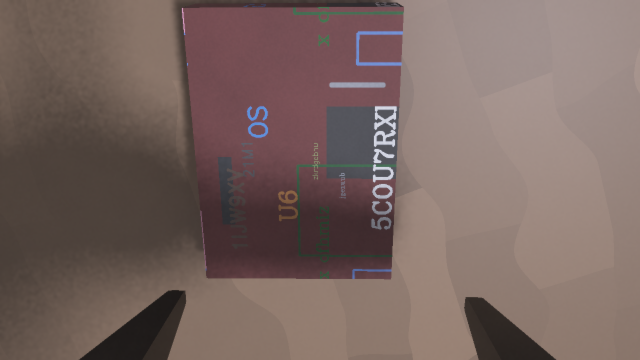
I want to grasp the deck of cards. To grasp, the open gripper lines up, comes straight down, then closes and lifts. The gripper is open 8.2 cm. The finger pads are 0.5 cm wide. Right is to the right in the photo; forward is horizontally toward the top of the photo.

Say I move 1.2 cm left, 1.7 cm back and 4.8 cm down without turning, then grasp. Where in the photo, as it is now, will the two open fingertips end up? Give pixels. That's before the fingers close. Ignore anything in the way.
(187, 264) and (400, 269)

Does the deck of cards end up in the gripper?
No
